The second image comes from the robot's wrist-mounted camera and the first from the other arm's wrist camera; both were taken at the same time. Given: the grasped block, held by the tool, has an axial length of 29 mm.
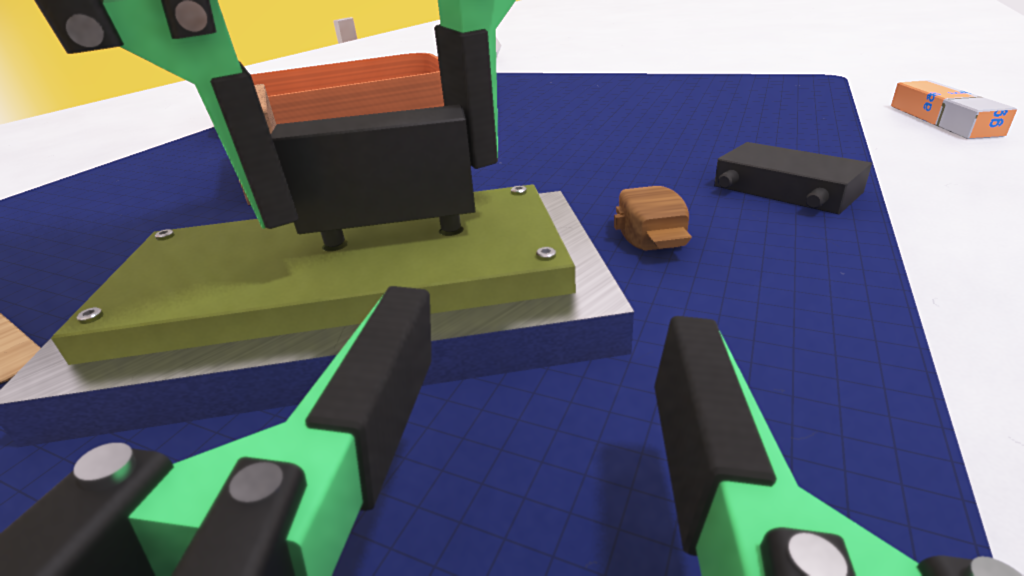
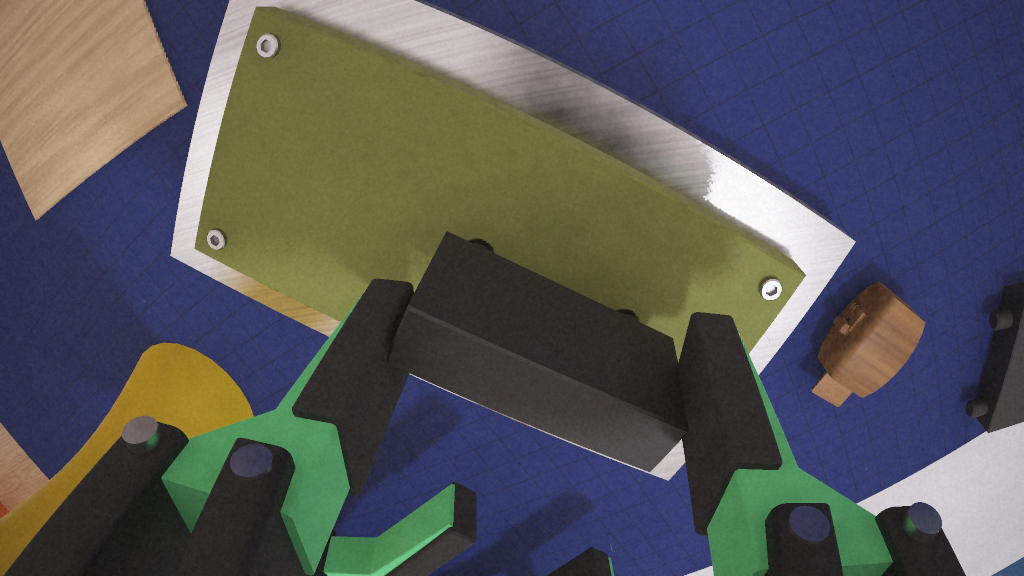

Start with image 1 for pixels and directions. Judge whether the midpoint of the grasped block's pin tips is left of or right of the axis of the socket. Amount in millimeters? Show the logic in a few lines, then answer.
Leading end at [393, 235], socket at [393, 237]
Gap along the axis ≈ 0.5 mm
Pushed straight in, it lands at [393, 237]
Its miss has a component of 0.3 px right
Scale that way ≈ 3.99 px/mm
Offset = 0.3 / 3.99 = 0.1 mm
Final answer: Right, 0.1 mm
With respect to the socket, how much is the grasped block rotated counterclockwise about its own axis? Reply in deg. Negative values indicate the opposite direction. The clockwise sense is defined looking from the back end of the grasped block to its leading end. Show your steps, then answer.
Across its leading end, its midline runs from [324, 244] to [460, 227]
Matched to the socket, that would run from [324, 244] to [460, 227]
So it's rolled about 0°
Final answer: 0
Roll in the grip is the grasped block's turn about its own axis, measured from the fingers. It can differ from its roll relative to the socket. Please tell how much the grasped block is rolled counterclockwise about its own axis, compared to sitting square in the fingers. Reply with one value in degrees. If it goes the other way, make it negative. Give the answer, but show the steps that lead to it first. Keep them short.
Across its leading end, its midline runs from [324, 244] to [460, 227]
Square in the fingers, that would run from [326, 257] to [454, 215]
So it's rolled about 22° clockwise
Final answer: -22
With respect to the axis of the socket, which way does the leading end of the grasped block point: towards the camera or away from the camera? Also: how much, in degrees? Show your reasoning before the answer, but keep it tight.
Leading end at [393, 235]
20 mm back along its center line: [377, 161]
If it were straight, that would be at [377, 159]
The difference has a component of 1.9 px towards the camera
At about 1.29 px/mm, that's 1.9 / 1.29 = 1.5 mm
Its back end leans asin(1.5 / 20) = 4° that way, so its leading end points away from the camera
Final answer: Away, 4 degrees
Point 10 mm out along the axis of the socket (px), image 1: [385, 201]
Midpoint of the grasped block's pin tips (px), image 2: [552, 290]
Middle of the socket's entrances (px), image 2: [551, 290]
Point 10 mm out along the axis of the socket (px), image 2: [550, 318]
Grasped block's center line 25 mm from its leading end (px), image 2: [543, 380]
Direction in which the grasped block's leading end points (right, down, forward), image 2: [0.12, -0.50, 0.86]
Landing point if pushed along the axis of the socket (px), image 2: [552, 289]
